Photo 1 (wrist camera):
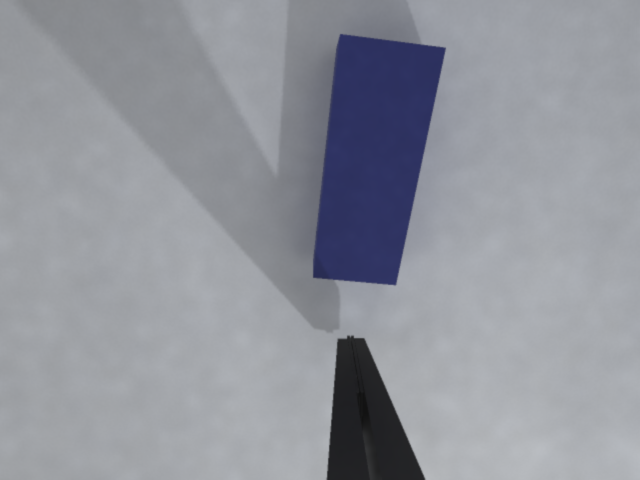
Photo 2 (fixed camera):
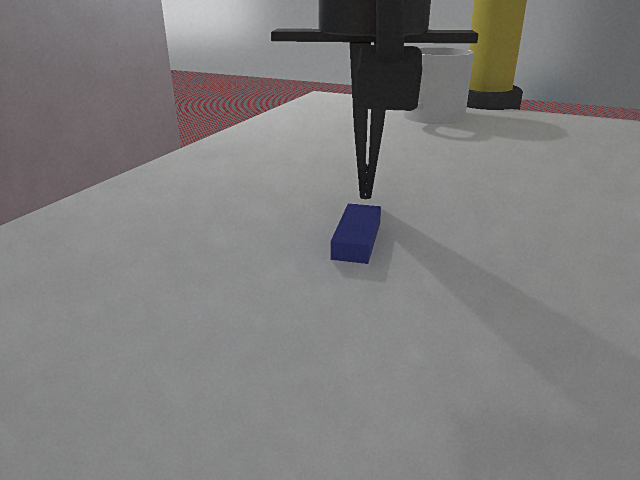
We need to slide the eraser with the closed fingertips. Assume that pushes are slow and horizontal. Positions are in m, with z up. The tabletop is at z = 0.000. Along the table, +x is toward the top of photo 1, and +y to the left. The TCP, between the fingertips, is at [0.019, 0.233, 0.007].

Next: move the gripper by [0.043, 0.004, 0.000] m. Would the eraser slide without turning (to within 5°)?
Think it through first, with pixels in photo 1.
The push goes from [349, 353] to [338, 225].
In photo 1, it goes mostly up.
The center of mass is at [367, 172].
The push's line passes left of the center of mass.
Pushing up, left of the center of mass, turns it clockwise.
Answer: No.
